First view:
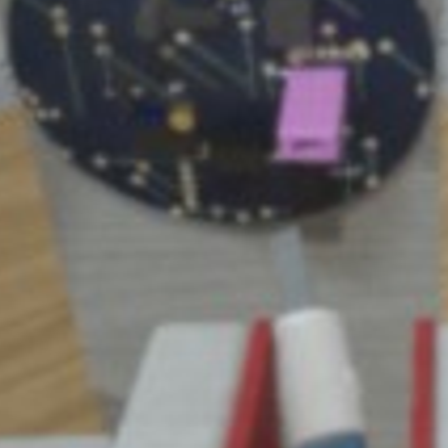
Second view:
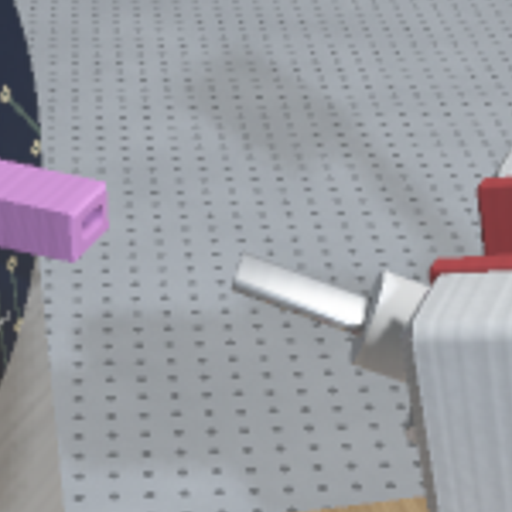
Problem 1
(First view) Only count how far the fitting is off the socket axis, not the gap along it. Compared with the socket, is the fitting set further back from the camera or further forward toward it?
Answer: Further back
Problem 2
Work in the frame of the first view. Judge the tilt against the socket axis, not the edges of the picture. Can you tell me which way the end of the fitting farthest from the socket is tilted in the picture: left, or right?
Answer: Right
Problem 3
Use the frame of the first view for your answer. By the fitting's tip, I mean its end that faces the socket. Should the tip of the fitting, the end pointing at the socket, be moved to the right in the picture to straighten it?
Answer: Yes
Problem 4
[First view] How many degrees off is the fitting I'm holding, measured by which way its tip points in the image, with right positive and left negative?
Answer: -17°
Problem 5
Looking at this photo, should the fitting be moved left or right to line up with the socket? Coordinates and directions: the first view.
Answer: It should be moved right.
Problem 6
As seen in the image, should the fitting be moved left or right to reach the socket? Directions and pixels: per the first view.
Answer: Right
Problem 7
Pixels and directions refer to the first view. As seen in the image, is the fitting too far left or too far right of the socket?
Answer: Too far left
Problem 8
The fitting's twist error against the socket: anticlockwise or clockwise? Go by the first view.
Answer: The twist error is anticlockwise.
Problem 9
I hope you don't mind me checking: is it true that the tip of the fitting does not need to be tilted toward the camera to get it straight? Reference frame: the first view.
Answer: Yes
